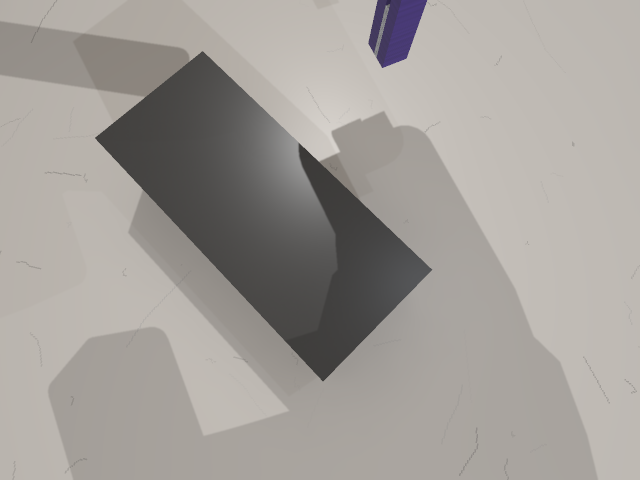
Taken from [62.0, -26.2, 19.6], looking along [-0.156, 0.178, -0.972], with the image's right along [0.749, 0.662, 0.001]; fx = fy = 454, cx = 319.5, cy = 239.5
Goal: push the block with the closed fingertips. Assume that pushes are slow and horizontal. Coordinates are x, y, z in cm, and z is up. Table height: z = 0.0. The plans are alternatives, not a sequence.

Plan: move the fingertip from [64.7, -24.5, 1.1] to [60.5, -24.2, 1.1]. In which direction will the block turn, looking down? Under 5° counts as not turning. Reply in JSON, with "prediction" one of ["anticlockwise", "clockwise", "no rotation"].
{"prediction": "no rotation"}

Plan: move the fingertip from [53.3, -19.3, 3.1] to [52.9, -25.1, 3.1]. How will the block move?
It slides, and turns counterclockwise by about 35° (seen from above).

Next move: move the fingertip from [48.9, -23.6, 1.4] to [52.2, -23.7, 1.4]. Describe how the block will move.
It slides along with almost no turn.

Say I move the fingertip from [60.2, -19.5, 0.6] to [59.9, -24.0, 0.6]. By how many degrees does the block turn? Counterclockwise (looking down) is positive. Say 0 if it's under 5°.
-25

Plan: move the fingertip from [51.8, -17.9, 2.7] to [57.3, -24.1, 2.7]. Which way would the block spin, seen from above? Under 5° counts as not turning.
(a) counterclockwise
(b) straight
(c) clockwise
a

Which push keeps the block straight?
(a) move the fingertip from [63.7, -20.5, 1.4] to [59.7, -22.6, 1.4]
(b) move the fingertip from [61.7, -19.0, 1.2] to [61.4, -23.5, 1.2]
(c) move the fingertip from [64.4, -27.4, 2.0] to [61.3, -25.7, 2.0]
(c)

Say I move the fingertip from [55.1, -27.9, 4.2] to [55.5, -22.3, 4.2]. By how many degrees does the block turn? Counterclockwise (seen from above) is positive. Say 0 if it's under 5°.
-38

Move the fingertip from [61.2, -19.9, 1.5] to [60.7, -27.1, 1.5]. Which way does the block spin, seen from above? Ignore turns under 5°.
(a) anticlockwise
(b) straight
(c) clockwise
c

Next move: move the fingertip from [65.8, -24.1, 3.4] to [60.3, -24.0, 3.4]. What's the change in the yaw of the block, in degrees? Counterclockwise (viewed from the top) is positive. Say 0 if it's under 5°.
0

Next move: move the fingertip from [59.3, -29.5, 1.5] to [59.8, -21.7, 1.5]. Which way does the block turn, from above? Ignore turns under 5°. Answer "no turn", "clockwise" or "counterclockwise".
counterclockwise

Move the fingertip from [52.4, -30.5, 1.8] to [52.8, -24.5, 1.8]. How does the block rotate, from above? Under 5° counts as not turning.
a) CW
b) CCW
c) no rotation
a
